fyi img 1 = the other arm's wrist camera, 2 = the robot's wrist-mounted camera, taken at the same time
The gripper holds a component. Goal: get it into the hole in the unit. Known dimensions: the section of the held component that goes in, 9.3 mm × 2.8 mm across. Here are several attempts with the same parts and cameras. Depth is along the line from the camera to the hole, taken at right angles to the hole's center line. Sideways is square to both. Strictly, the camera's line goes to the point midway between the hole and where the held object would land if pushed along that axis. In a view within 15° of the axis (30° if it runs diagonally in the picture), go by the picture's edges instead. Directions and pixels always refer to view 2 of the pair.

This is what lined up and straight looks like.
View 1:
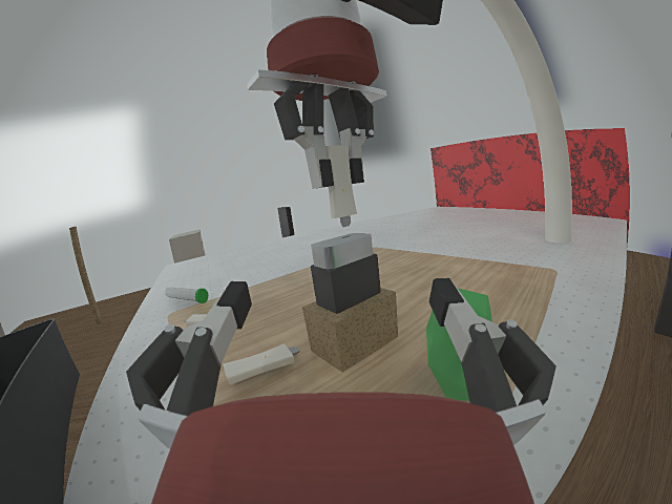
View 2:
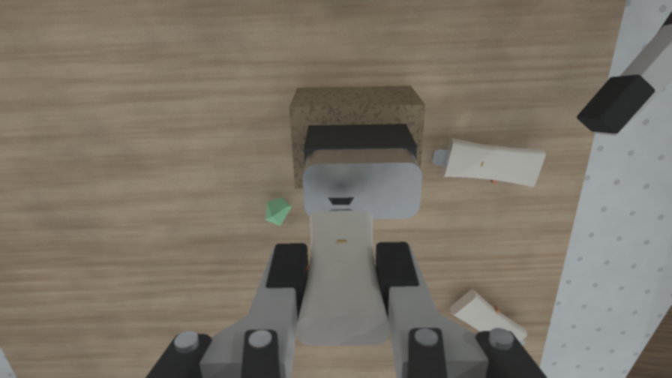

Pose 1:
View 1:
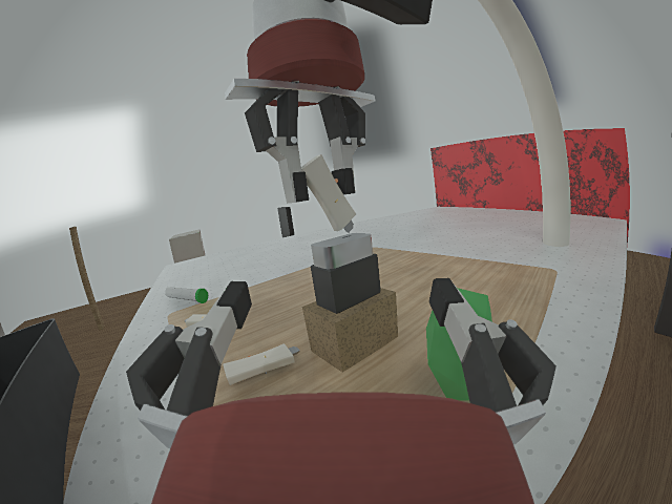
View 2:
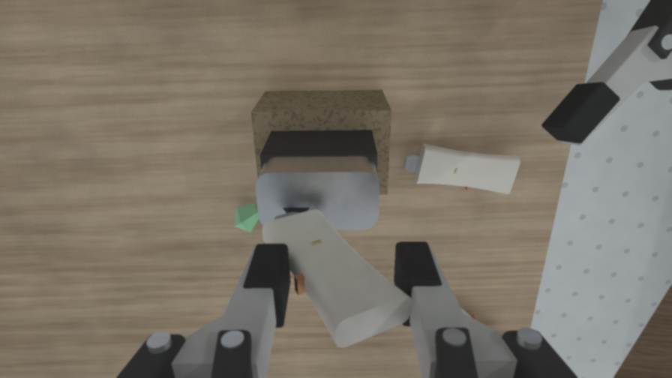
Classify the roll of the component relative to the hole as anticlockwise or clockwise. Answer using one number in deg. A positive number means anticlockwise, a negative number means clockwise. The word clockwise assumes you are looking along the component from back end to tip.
0
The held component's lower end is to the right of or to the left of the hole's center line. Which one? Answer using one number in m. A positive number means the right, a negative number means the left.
-0.004
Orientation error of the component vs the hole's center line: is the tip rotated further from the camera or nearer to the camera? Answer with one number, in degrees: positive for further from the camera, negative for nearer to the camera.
7
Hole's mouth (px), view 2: (296, 211)
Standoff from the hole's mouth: 0.004 m

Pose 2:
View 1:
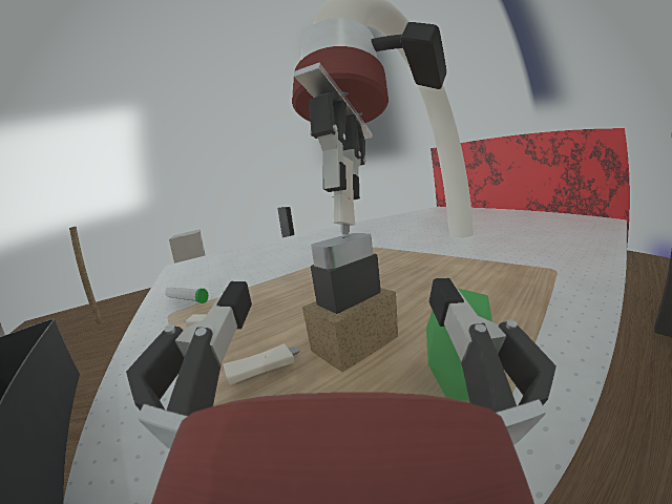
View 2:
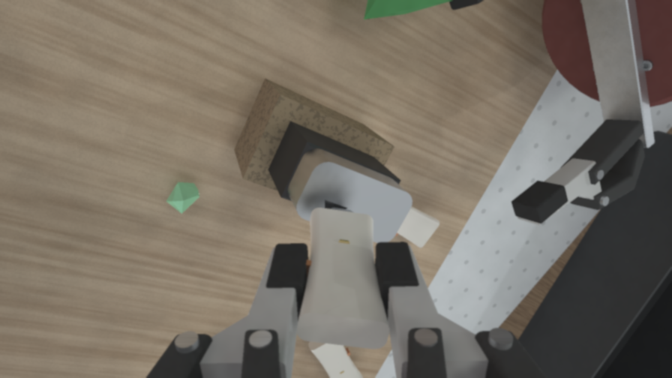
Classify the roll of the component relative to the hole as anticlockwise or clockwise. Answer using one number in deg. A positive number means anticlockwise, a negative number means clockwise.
19
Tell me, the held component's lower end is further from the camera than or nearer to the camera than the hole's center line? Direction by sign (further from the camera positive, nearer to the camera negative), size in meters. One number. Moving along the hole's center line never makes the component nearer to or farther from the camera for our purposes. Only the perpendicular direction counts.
0.002
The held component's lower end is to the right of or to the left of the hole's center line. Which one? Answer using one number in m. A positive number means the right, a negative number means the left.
0.001
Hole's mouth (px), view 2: (334, 207)
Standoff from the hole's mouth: 0.002 m

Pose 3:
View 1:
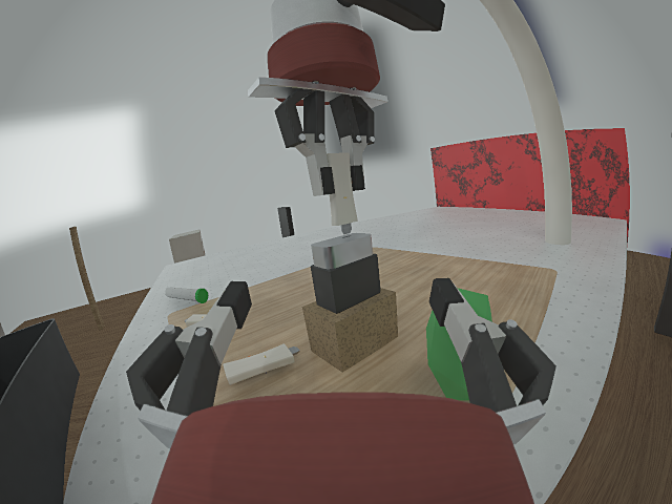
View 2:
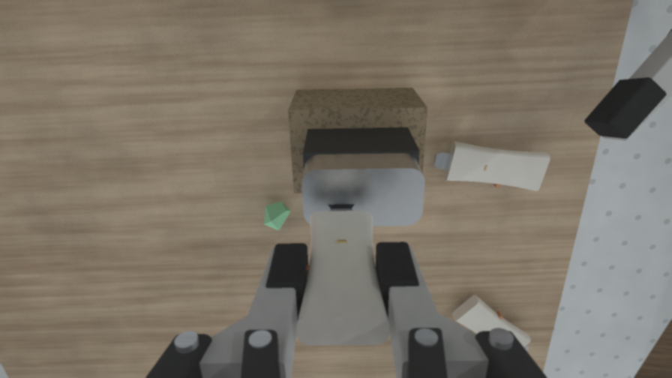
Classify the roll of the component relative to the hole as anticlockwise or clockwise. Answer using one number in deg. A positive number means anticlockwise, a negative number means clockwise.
0
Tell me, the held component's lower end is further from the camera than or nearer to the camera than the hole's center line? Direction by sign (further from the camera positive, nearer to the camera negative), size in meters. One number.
0.000
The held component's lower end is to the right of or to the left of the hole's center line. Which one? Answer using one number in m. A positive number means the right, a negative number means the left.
0.000
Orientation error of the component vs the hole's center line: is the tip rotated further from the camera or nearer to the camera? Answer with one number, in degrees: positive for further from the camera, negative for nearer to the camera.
0
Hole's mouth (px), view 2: (341, 208)
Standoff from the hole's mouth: 0.002 m
